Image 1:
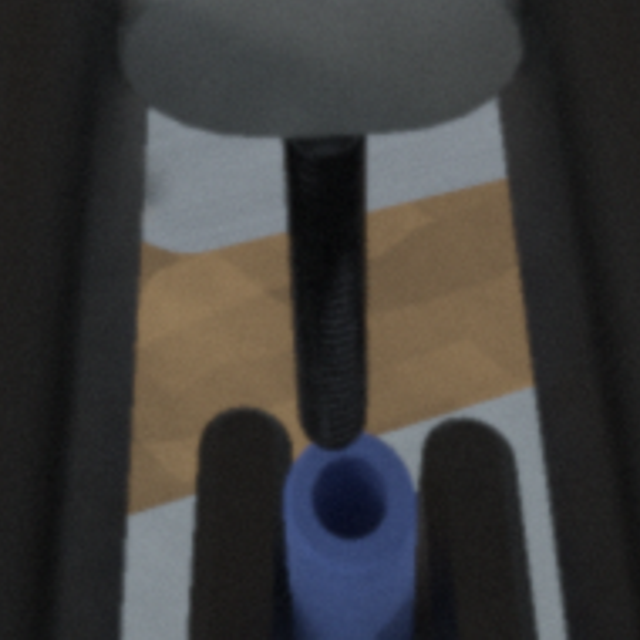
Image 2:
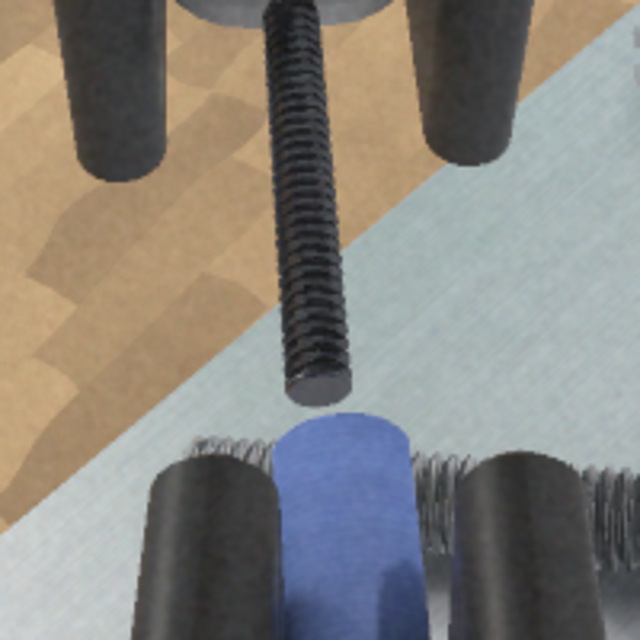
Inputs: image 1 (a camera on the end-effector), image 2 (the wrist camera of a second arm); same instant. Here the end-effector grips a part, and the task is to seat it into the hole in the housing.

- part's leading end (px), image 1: (332, 415)
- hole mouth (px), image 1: (350, 497)
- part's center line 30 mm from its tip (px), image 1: (323, 101)
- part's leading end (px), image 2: (319, 392)
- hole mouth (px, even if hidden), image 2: (340, 442)
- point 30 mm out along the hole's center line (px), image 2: (306, 28)
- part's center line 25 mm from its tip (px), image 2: (294, 58)
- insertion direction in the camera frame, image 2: [0.09, 0.76, -0.65]
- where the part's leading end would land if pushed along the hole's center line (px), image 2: (324, 464)
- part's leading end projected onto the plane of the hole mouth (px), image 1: (334, 452)
